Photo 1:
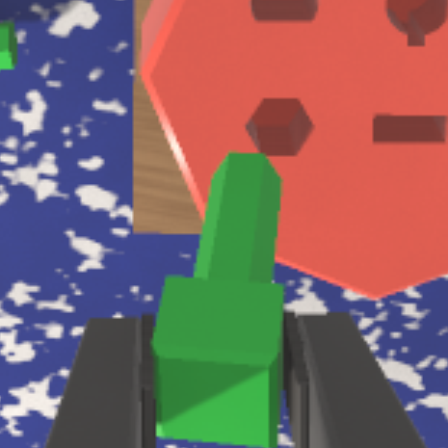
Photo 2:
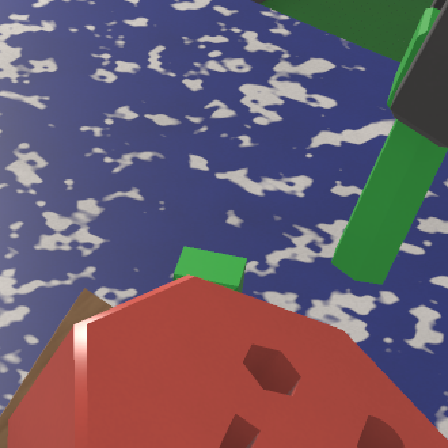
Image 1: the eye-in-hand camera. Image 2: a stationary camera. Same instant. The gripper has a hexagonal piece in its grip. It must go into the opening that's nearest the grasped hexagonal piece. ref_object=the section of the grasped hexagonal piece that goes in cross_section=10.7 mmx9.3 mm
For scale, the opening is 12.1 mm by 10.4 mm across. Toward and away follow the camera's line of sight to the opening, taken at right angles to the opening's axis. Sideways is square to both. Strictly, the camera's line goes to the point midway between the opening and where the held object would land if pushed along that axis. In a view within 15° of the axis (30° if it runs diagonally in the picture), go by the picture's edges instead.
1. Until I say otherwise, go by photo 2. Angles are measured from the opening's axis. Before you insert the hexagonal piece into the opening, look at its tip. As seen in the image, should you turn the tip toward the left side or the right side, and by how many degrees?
The left side, 12.6 degrees
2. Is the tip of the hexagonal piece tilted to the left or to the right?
The tip is tilted to the right.
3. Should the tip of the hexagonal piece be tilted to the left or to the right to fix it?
The tip should be tilted to the left.
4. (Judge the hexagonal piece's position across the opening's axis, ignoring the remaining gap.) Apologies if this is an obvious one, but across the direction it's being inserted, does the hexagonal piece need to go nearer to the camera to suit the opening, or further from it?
nearer
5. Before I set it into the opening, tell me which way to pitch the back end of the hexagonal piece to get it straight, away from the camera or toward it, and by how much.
Toward the camera by 7.1°
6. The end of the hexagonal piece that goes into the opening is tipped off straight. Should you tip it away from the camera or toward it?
away
